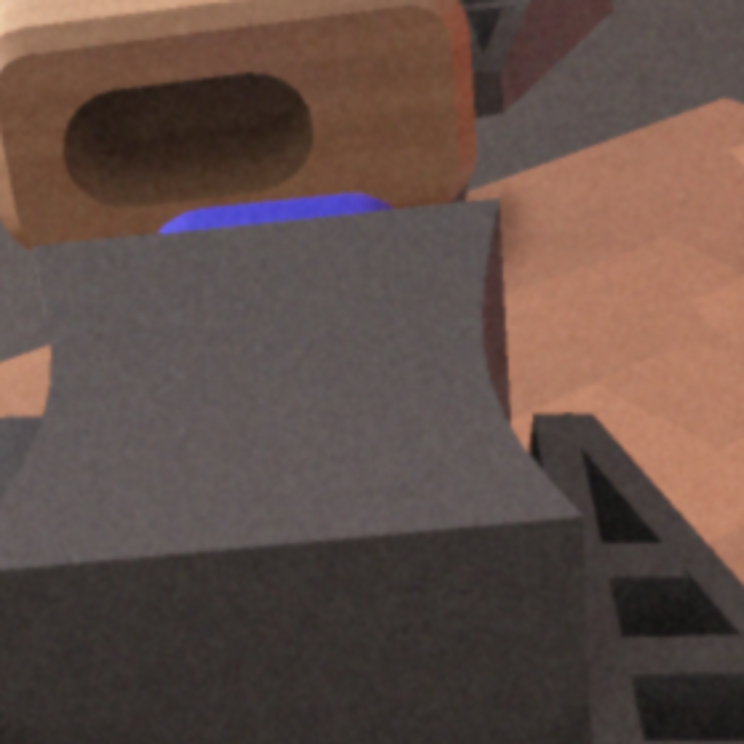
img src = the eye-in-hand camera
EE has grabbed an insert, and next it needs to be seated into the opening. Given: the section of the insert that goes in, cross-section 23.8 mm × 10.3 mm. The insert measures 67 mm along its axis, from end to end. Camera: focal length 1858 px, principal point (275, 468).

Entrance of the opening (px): (188, 141)
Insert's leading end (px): (280, 252)
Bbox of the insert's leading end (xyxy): [156, 194, 404, 307]
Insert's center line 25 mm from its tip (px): (280, 381)
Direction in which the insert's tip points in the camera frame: [0.00, -0.51, 0.86]
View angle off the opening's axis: 19°
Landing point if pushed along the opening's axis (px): (263, 129)

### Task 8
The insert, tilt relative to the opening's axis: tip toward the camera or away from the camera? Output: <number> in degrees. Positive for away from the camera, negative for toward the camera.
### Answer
-1

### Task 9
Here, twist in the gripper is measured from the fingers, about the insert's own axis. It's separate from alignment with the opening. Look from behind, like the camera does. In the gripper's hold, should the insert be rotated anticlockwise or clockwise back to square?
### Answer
It should be rotated clockwise by 6 degrees.

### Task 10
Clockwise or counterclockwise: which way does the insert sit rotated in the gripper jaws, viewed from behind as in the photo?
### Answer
Counterclockwise
